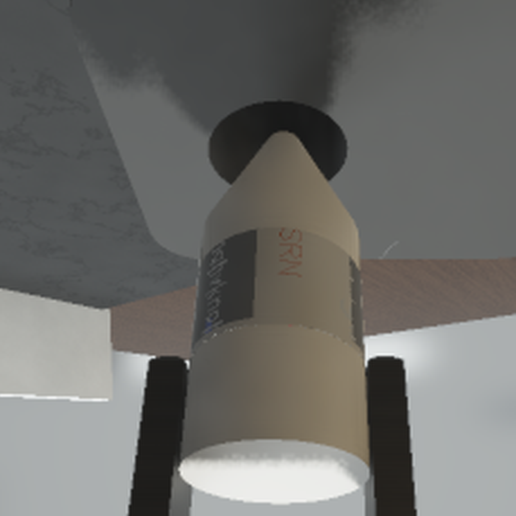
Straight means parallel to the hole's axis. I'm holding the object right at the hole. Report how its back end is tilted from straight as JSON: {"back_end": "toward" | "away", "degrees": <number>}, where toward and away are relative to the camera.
{"back_end": "toward", "degrees": 14}
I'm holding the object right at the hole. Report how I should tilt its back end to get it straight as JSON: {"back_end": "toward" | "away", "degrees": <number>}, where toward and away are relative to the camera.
{"back_end": "away", "degrees": 14}
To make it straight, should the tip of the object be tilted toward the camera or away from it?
The tip should be tilted 14° toward the camera.
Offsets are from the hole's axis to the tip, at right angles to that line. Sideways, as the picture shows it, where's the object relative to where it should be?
Too far right
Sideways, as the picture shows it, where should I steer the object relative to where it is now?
Further left
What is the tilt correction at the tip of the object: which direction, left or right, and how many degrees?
Left, 3°
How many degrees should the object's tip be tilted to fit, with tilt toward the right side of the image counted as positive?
-3°
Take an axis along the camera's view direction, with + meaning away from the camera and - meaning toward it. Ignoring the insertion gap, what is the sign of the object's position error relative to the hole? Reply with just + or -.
-
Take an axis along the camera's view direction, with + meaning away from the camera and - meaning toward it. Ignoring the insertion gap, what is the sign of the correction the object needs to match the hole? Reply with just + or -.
+
